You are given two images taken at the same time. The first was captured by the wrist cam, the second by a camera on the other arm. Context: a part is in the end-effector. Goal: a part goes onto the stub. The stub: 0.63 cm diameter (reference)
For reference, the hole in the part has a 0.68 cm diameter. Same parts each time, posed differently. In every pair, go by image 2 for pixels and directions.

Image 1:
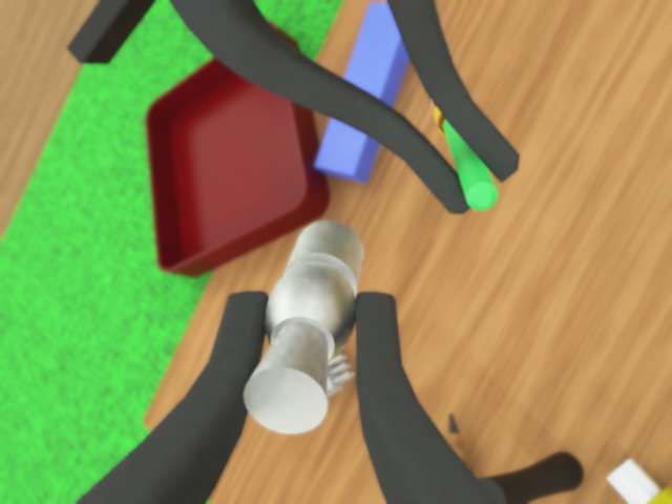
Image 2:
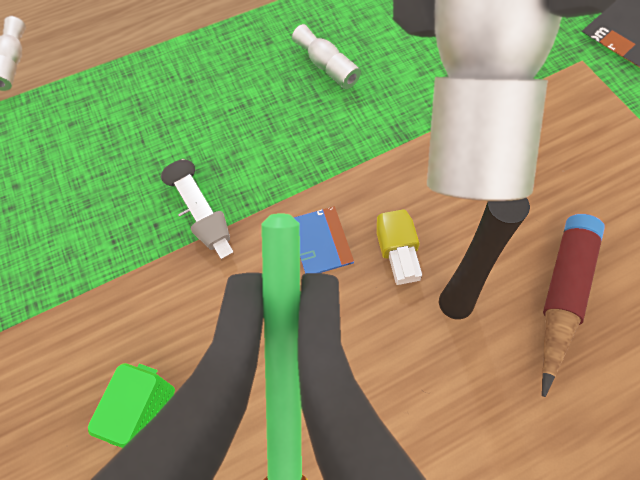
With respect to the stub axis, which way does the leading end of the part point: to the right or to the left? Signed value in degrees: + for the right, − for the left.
-1
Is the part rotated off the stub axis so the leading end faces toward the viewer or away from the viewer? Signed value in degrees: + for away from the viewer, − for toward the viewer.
4
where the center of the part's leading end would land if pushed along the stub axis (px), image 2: (475, 236)
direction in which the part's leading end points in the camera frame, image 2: [-0.02, 0.95, 0.30]
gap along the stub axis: 7 mm

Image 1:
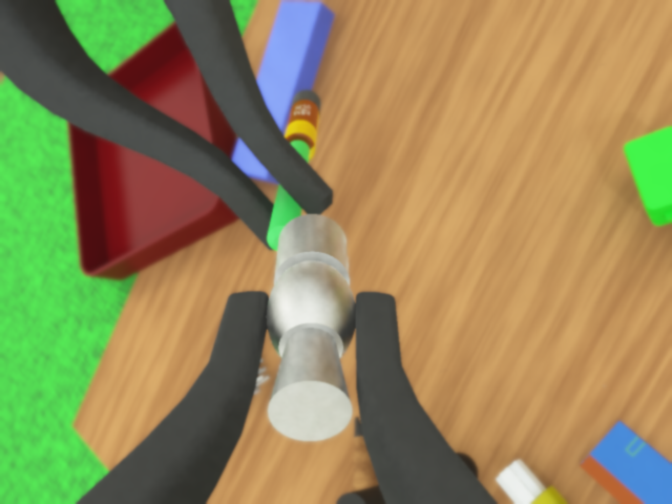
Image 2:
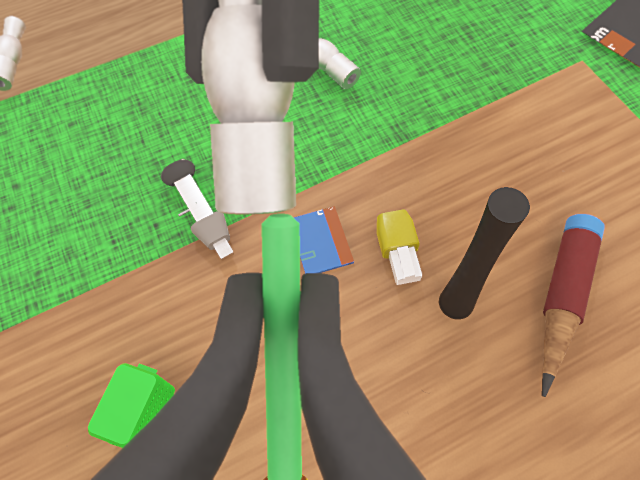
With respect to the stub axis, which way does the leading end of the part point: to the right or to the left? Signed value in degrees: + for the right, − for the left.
2
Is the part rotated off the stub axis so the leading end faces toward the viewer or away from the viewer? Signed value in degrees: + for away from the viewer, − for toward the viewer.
-2
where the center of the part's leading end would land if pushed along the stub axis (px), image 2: (256, 210)
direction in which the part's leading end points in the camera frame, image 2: [0.03, 0.98, 0.20]
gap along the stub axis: 0 mm

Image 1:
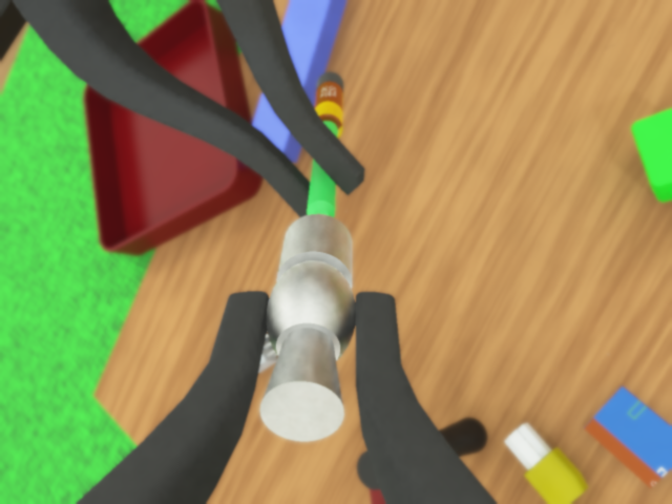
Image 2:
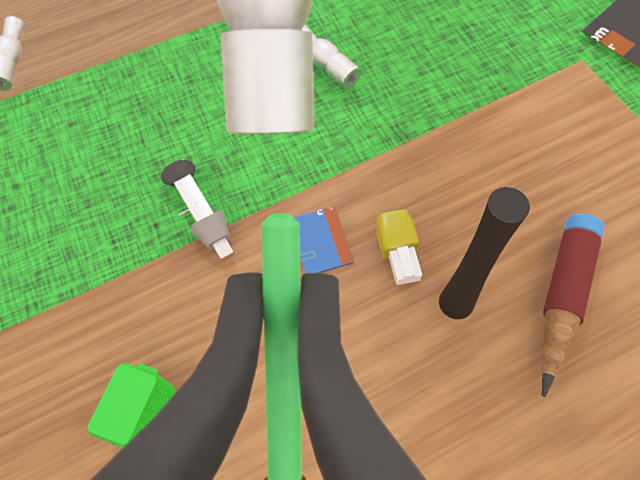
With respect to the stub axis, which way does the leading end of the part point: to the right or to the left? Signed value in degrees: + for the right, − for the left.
1
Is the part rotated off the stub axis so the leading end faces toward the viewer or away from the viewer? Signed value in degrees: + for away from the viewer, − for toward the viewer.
2
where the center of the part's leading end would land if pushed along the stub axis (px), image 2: (272, 216)
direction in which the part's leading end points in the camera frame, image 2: [0.02, 0.97, 0.26]
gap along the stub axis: 14 mm

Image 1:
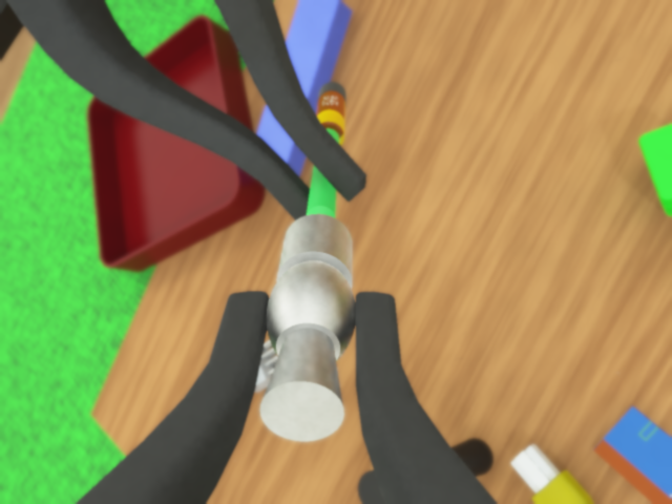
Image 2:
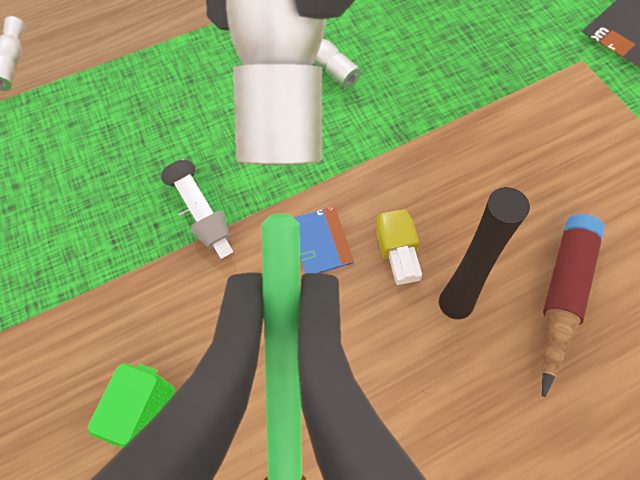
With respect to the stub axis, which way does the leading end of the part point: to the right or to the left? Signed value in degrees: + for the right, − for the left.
0
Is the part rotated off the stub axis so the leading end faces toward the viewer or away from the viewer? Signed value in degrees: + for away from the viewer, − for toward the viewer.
0
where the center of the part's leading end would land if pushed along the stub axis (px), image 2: (280, 215)
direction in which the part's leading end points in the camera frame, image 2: [0.00, 0.97, 0.23]
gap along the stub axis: 9 mm

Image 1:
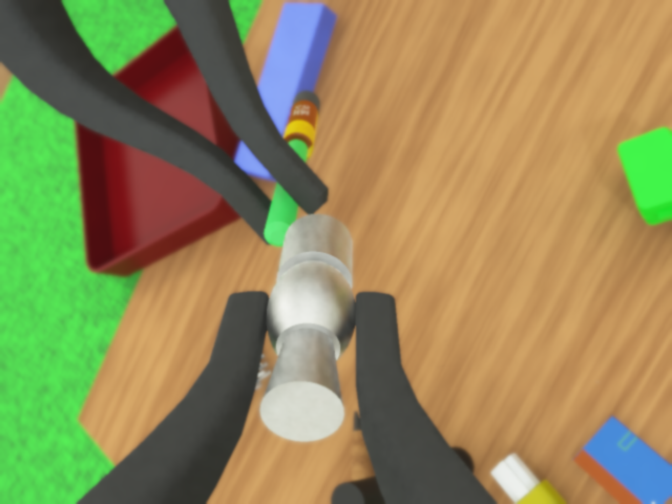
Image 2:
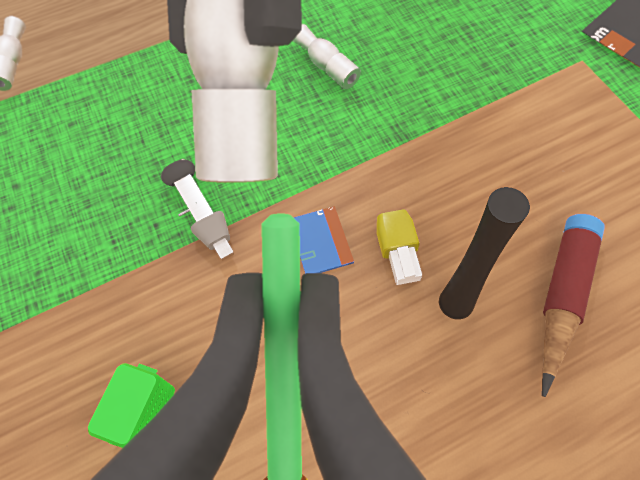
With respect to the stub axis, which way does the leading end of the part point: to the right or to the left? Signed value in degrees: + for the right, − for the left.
0
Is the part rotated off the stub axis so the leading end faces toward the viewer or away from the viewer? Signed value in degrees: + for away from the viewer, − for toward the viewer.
0
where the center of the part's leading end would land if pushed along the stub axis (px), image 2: (238, 210)
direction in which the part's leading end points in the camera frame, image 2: [0.00, 0.97, 0.23]
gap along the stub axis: 6 mm
